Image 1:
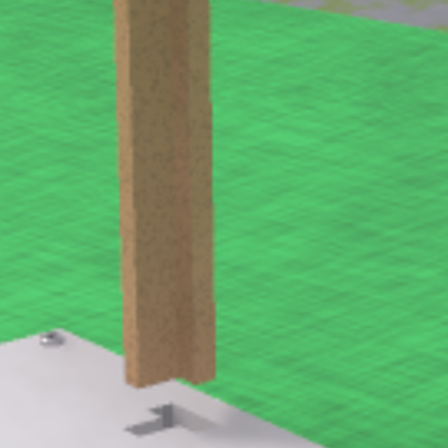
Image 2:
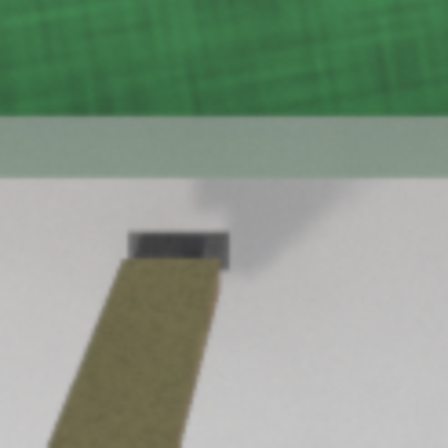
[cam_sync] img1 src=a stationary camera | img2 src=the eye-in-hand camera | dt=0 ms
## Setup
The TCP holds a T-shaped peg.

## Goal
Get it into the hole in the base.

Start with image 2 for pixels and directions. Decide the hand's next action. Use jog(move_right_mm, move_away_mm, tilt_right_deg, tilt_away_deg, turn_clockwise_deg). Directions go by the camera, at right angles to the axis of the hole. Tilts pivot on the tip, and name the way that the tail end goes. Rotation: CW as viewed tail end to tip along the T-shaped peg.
jog(0.0, 0.0, 0, 0, 0)
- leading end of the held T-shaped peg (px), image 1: (162, 378)
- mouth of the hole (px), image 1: (163, 423)
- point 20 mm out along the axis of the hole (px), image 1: (161, 311)
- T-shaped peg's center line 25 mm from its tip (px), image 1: (159, 236)
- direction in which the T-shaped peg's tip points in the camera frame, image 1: [0.08, 0.93, 0.35]
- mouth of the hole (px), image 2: (178, 282)
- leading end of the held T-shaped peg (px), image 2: (171, 307)
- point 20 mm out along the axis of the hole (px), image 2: (158, 346)
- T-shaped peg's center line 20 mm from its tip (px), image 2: (149, 376)
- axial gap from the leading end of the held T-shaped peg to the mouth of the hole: 8.1 mm
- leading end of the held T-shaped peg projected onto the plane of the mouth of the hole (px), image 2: (178, 283)
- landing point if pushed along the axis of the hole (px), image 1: (163, 423)
